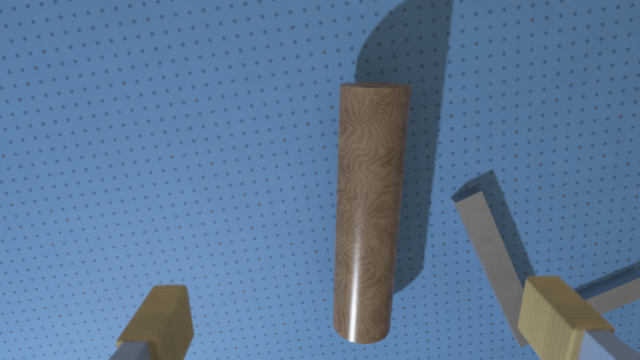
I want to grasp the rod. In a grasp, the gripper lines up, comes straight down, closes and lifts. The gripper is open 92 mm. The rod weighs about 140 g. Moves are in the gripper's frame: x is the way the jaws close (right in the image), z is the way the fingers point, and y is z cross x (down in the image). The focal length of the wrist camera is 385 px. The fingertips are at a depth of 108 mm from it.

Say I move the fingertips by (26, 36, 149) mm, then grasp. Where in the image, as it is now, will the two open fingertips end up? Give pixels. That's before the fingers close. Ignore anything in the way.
(303, 213) and (439, 209)

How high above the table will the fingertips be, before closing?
14 mm

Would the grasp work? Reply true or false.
true

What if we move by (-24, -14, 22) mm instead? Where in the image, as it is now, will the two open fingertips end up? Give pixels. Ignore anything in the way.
(132, 231) and (418, 225)
